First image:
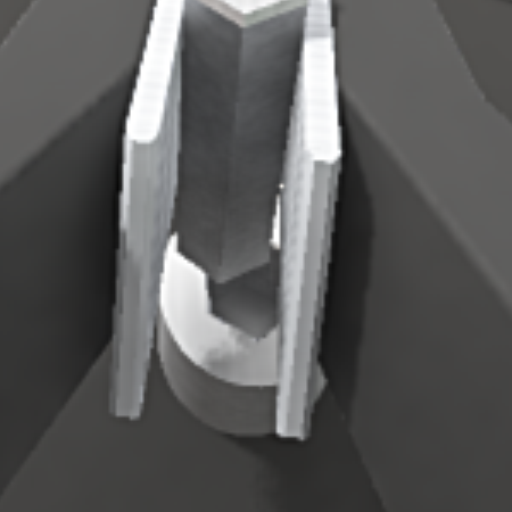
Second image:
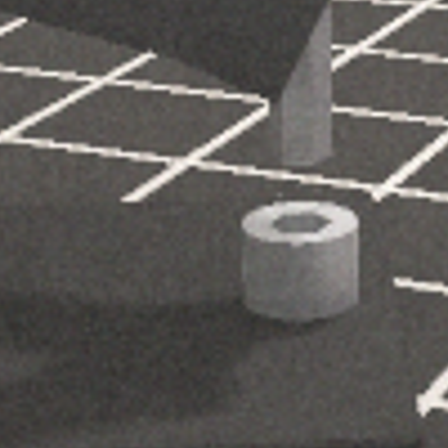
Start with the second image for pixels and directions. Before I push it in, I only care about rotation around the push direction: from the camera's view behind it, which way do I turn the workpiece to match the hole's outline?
Counterclockwise
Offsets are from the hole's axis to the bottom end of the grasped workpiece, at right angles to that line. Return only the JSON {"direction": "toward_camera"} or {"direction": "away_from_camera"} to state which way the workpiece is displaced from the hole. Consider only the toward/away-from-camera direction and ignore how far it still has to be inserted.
{"direction": "away_from_camera"}
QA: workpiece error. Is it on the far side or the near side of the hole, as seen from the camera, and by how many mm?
Far side, 3 mm
